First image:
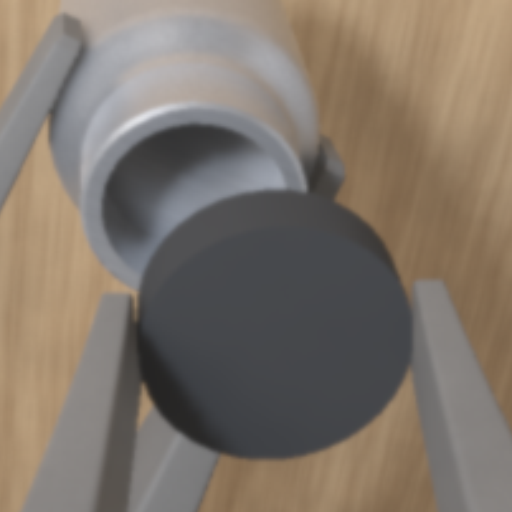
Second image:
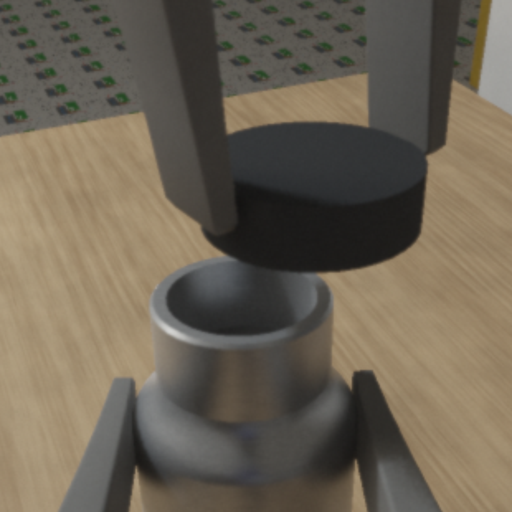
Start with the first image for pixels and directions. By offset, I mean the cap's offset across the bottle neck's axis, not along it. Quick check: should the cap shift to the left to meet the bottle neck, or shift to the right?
It should shift to the left.

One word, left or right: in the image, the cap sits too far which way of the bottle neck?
right

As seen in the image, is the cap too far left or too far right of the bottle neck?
Too far right

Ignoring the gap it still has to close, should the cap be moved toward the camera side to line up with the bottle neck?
Yes

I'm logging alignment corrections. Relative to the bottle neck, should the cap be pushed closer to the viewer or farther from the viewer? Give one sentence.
It should be pushed closer to the viewer.

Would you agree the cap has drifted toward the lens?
No
